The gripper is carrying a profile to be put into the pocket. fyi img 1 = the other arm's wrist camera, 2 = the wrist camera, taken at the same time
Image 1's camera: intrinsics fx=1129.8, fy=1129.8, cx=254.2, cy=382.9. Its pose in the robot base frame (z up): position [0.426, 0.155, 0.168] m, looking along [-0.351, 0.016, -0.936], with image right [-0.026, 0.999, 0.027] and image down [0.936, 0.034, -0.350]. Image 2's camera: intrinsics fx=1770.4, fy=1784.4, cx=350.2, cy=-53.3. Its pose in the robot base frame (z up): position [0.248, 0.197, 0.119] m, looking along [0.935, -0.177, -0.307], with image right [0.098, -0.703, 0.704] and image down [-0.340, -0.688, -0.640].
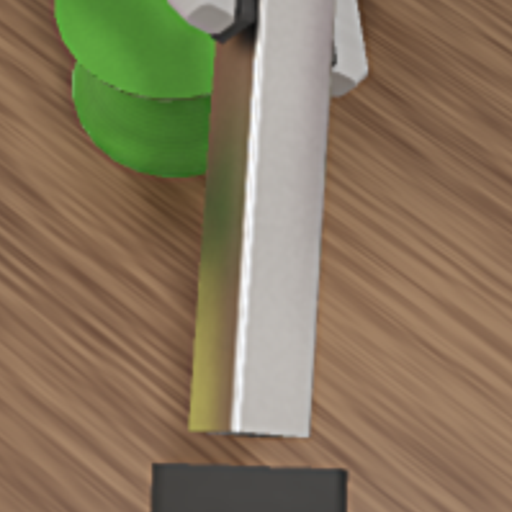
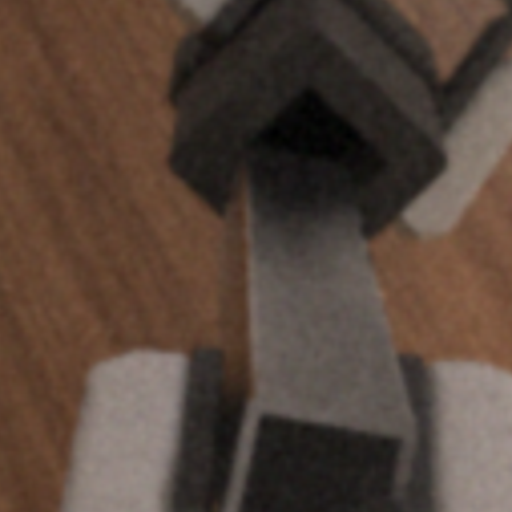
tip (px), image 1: (248, 434)
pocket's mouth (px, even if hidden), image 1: (249, 474)
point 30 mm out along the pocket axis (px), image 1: (258, 200)
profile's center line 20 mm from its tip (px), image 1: (260, 253)
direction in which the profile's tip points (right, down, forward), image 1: [-0.06, 0.99, -0.09]
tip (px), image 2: (283, 208)
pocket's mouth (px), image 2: (308, 162)
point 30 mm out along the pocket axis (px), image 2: (313, 295)
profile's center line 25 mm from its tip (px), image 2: (294, 301)
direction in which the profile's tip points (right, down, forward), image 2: [-0.07, -0.14, 0.99]
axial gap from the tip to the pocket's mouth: 4.6 mm
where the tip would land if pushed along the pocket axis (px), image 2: (283, 189)
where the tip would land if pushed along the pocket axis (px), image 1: (247, 477)
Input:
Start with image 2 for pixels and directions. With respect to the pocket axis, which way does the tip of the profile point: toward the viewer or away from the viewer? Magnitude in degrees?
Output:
4° away
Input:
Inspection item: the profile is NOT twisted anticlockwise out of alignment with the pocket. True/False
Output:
False
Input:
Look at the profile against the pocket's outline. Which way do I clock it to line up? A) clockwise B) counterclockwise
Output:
A
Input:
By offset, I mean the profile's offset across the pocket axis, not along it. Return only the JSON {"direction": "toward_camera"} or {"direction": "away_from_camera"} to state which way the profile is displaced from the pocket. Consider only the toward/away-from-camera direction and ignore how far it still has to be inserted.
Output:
{"direction": "away_from_camera"}
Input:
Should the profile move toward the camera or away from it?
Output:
toward
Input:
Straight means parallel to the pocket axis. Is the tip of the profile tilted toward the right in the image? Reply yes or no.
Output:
no
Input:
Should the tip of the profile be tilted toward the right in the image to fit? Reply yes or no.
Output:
yes
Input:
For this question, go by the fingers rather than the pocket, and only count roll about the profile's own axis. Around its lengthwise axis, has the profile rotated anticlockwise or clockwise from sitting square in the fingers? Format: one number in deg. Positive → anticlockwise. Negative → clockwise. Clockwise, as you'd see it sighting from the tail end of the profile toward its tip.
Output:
-10
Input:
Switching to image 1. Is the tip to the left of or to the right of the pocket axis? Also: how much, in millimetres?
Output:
0.3 mm left
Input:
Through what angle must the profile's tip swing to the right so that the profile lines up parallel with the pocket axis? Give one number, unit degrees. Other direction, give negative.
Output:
2
